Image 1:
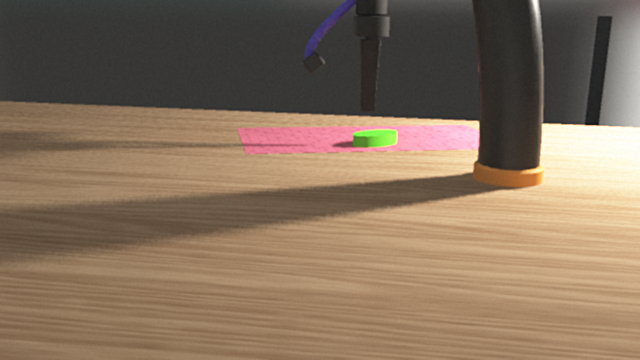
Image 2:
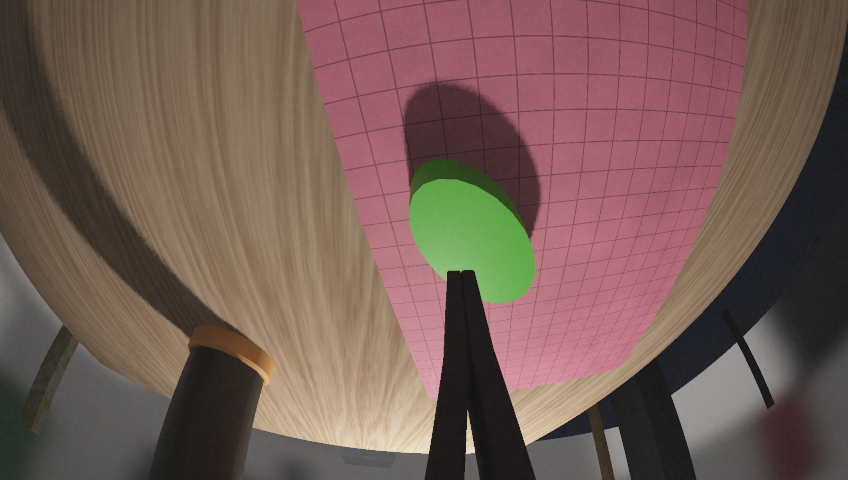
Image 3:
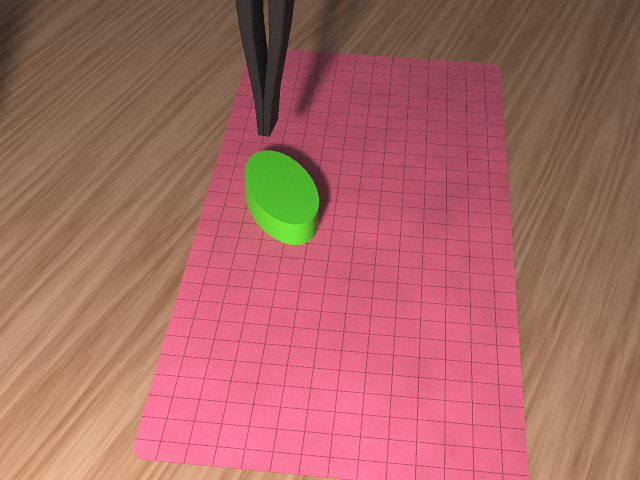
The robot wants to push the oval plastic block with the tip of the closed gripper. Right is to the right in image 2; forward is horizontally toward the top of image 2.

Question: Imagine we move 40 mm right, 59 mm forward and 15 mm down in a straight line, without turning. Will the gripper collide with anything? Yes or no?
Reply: No
